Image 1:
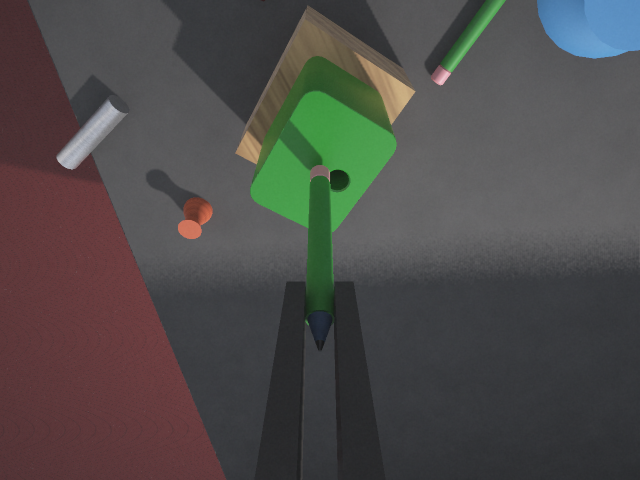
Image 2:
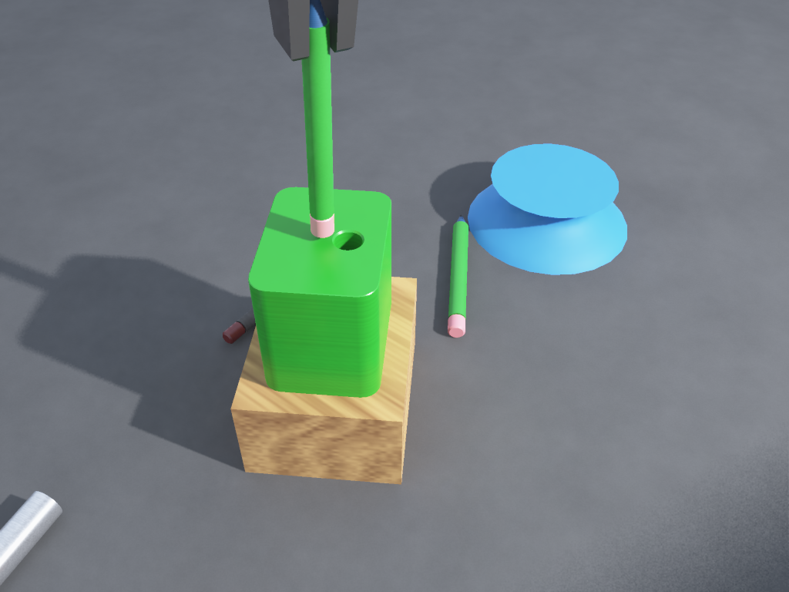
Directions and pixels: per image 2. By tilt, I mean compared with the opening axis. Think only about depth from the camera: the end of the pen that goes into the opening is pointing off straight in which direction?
Away from the camera

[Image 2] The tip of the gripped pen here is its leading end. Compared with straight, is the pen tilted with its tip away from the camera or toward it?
It's tilted with its tip away from the camera.

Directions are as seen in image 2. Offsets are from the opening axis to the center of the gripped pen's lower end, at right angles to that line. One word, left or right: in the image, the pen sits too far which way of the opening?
left

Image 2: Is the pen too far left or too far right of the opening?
left

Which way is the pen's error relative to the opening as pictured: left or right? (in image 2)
Left

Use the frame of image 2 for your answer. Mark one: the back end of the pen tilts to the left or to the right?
right

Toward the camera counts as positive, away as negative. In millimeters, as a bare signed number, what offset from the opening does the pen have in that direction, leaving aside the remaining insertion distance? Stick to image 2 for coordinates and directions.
-2.8
